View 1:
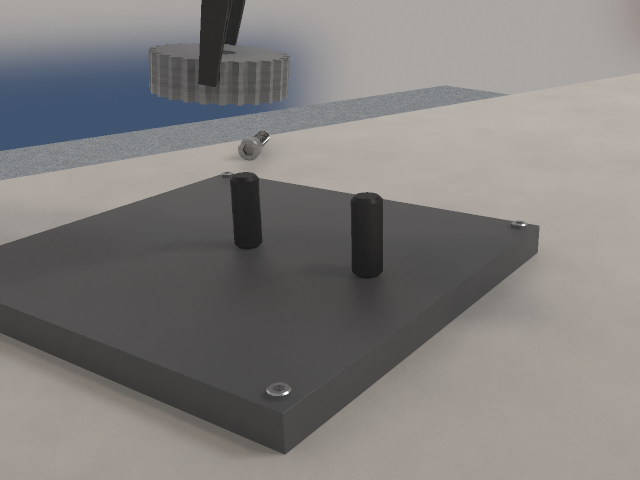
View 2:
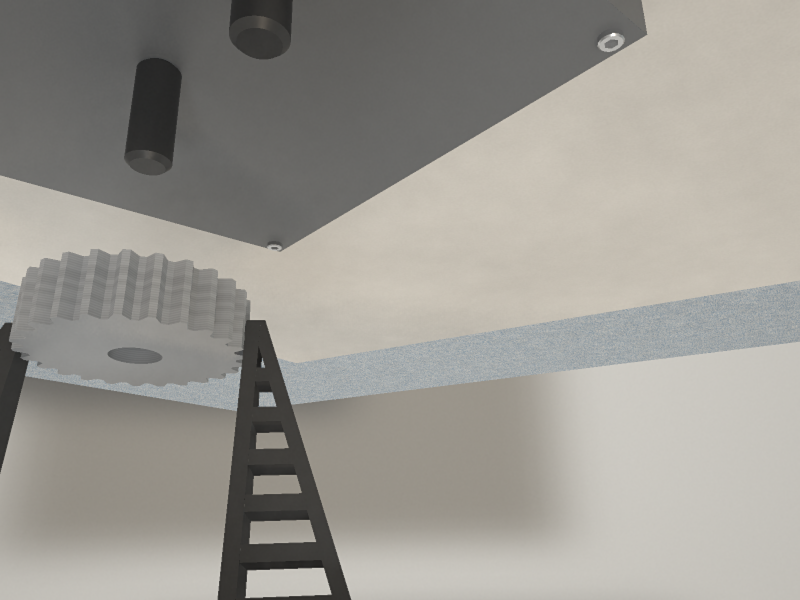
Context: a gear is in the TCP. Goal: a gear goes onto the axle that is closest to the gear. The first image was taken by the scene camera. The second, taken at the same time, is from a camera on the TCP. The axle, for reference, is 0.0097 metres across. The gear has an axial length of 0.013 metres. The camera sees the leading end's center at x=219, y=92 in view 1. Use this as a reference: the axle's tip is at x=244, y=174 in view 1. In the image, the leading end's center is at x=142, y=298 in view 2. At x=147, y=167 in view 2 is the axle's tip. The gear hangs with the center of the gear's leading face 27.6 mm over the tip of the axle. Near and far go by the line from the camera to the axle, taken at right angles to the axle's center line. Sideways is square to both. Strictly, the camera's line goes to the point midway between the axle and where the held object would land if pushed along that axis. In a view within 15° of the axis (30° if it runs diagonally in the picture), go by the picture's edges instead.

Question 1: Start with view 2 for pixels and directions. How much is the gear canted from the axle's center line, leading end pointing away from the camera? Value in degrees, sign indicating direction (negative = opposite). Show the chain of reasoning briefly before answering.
Leading end at x=142, y=298
10 mm back along its center line: x=136, y=343
If it were straight, that would be at x=137, y=345
The difference has a component of 1.1 px closer to the camera
At about 1.17 px/mm, that's 1.1 / 1.17 = 0.9 mm
Its rear end leans asin(0.9 / 10) = 5° that way, so its leading end points farther from the camera
Answer: 5
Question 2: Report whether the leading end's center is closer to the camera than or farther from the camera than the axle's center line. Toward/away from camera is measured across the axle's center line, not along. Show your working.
View 2: leading end at x=142, y=298, axle at x=147, y=167
View 1: leading end at x=219, y=92, axle at x=244, y=174
Let g be the gap along the axis, d the offset away from view 2's camera, and s the offset to the right in view 2
s ≈ 2.1 mm
In view 2 it looks 27.0 mm out along the axis: 0.88 g + 0.47 d = 27.0
In view 1 it looks -6.1 mm across the axis (right is positive): -0.9 d - 0.43 s = -6.1
Solving: g = 27.6 mm, d = 5.8 mm
Answer: farther
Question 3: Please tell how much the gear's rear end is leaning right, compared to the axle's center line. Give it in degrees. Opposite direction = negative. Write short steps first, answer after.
Leading end at x=142, y=298
10 mm back along its center line: x=136, y=343
If it were straight, that would be at x=137, y=345
The difference has a component of 0.6 px left
At about 5.3 px/mm, that's 0.6 / 5.3 = 0.1 mm
Its rear end leans asin(0.1 / 10) = 1° that way, so its leading end points right
Answer: -1
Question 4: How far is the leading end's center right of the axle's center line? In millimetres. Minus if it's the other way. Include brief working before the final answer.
Leading end at x=142, y=298, axle at x=147, y=167
Gap along the axis ≈ 27.6 mm
Pushed straight on, it lands at x=156, y=181
Its miss has a component of 10.5 px right
Scale that way ≈ 4.96 px/mm
Offset = 10.5 / 4.96 = 2.1 mm
Answer: 2.1
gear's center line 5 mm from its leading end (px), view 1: x=219, y=76
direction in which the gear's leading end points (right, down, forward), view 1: [-0.06, 0.93, 0.36]
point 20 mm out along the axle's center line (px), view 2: x=137, y=253
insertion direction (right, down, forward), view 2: [-0.02, -0.95, 0.32]
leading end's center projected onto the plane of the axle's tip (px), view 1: x=225, y=175
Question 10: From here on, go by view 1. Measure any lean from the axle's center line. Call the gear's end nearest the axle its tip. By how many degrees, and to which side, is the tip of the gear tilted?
5° to the left
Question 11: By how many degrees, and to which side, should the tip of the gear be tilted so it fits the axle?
5° to the right
